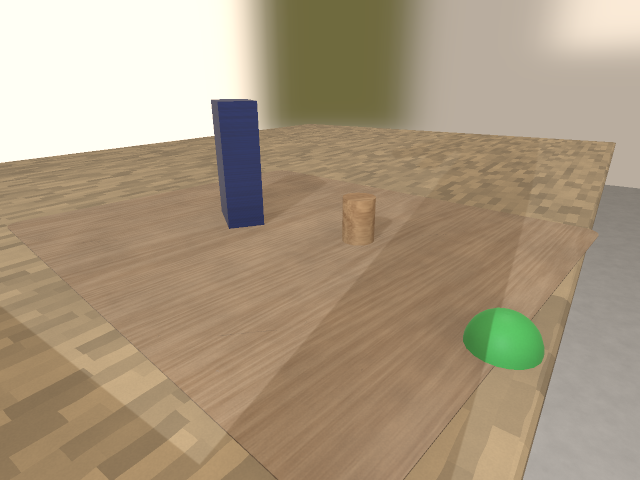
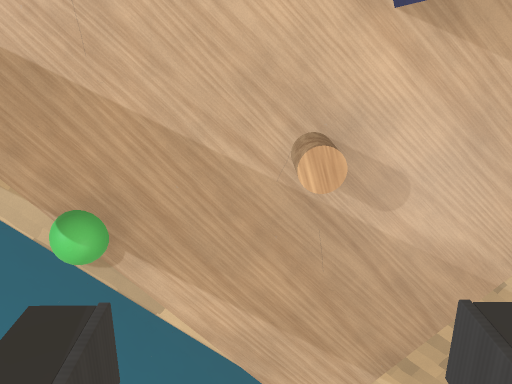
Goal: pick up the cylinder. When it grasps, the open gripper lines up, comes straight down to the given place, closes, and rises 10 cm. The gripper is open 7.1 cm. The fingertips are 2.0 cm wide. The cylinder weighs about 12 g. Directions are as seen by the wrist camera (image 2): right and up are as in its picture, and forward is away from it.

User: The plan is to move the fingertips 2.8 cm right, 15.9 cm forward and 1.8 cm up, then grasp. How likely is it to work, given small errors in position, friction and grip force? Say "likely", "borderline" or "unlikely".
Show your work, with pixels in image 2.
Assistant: Open fingertips: (253, 215) and (376, 214)
Their height above the table: 2.3 cm
Way in: clear.
Between the pads: nothing. They close 0.7 cm to the side of it.
Answer: unlikely

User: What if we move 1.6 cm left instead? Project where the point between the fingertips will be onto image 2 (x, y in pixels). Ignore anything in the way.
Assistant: (208, 340)

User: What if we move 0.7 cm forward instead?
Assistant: (280, 330)
